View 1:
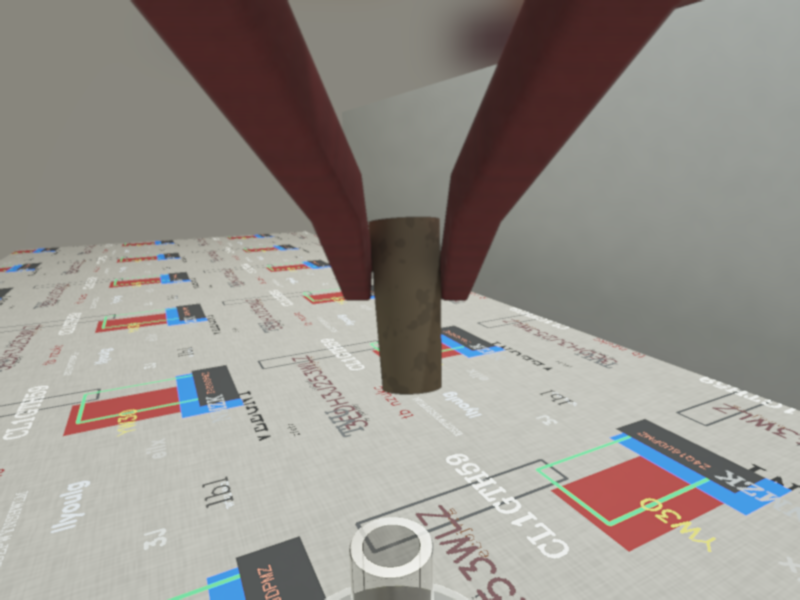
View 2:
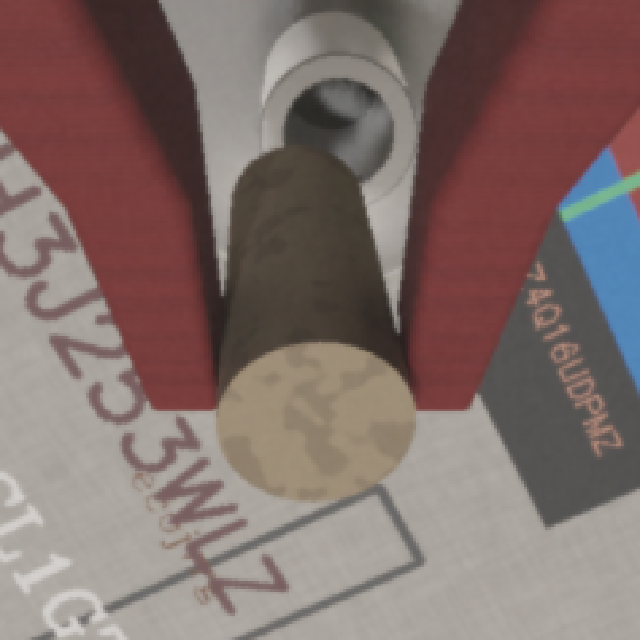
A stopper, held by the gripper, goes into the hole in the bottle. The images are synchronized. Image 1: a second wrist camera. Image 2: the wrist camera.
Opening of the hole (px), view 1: [391, 544]
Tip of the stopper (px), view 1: [412, 387]
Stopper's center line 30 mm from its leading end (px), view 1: [404, 240]
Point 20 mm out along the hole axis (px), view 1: [389, 470]
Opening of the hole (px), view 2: [338, 134]
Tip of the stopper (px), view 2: [297, 206]
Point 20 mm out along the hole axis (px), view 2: [343, 176]
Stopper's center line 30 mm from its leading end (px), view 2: [313, 393]
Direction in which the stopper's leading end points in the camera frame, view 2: [-0.05, -0.60, 0.80]
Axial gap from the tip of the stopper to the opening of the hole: 41 mm
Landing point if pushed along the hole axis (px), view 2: [297, 113]
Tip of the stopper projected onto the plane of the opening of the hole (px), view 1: [413, 553]
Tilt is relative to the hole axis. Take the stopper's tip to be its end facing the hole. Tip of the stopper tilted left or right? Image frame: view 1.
Right
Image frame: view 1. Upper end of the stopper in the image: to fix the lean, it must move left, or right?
right
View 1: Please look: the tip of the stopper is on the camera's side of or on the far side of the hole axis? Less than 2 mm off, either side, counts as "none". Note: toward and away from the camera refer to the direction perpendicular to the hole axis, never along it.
Camera's side
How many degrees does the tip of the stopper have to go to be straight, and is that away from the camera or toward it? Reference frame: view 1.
11°, away from the camera
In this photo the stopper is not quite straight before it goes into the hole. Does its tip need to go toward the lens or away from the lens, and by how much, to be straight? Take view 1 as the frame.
Away from the lens, 11°
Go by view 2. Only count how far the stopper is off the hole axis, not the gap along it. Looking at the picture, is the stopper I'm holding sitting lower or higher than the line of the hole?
higher
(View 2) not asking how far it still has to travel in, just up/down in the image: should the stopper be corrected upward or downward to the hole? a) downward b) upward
a
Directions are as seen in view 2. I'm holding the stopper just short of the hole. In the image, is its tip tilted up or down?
Up
